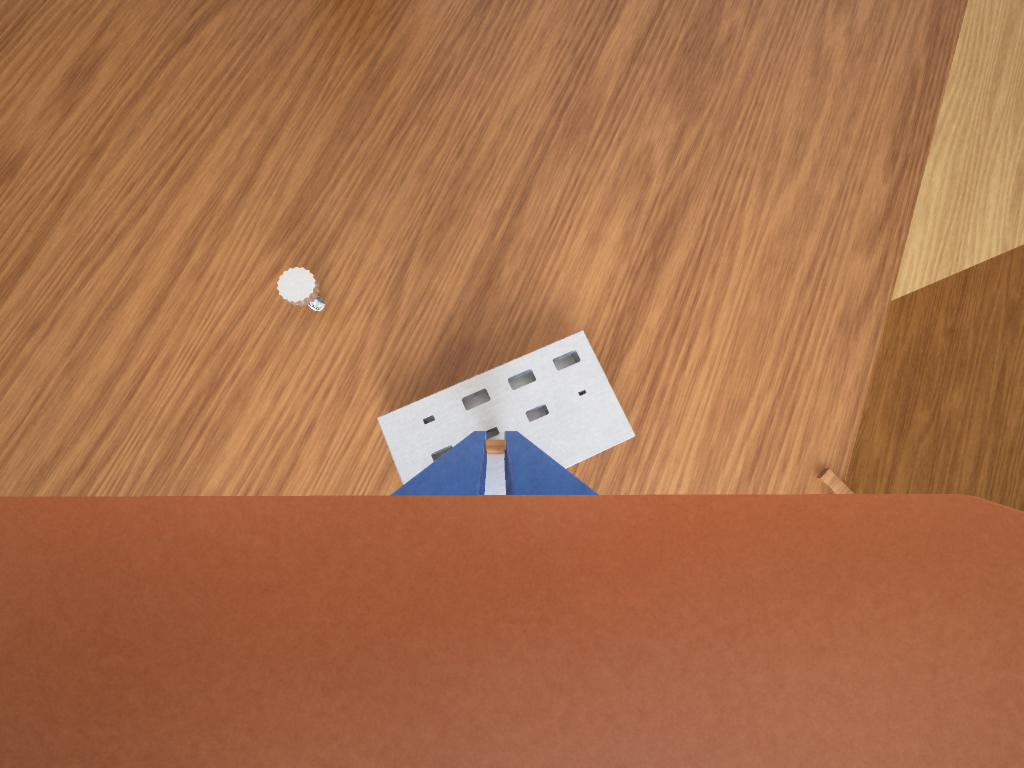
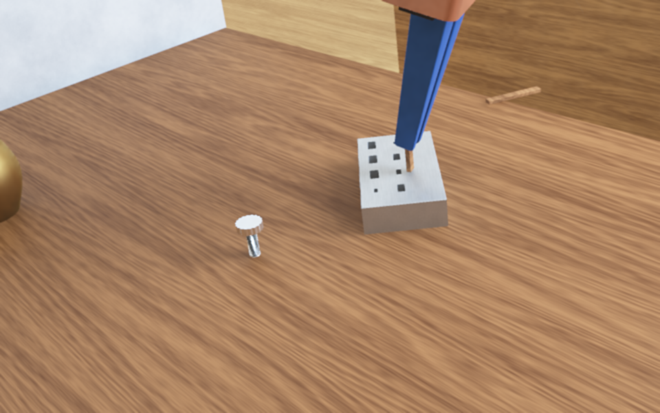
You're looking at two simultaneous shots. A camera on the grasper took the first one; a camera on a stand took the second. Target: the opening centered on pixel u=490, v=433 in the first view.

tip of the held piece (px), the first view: (495, 450)
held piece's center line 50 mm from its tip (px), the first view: (495, 445)
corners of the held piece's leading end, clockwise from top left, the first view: (487, 447), (503, 447), (503, 454), (487, 454)
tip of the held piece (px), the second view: (410, 169)
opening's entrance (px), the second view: (398, 171)
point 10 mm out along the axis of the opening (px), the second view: (397, 160)
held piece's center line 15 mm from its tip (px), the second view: (408, 152)
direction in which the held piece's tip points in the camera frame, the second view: [0.12, 0.86, 0.50]
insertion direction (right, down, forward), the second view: [0.12, 0.86, 0.50]
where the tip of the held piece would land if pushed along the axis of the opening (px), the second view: (410, 171)
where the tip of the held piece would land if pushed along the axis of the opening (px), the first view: (495, 451)

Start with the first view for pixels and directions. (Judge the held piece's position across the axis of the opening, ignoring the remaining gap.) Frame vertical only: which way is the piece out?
Toward the bottom

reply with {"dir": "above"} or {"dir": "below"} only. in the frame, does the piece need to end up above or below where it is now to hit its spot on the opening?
{"dir": "above"}

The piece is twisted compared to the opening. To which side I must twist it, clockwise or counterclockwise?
Counterclockwise

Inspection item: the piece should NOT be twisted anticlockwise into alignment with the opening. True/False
False
